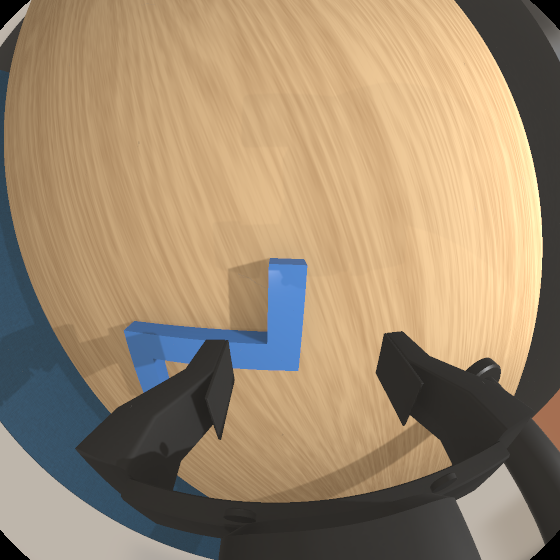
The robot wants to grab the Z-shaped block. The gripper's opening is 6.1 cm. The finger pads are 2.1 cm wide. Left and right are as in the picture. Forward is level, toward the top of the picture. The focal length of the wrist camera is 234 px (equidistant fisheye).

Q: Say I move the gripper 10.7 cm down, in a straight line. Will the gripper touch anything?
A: Yes.
